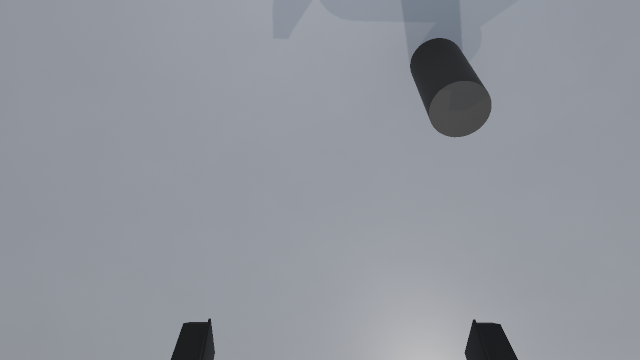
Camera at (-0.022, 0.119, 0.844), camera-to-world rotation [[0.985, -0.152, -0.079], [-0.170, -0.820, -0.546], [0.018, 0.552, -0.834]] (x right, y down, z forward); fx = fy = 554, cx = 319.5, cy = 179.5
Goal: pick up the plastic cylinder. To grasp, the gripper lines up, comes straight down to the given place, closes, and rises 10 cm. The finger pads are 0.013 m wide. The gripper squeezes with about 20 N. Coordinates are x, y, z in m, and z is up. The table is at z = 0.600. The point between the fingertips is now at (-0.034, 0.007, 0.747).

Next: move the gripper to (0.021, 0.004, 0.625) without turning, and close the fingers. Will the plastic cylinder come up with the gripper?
Yes.

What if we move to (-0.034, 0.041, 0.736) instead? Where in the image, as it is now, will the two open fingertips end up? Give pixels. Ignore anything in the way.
(181, 205) and (453, 207)
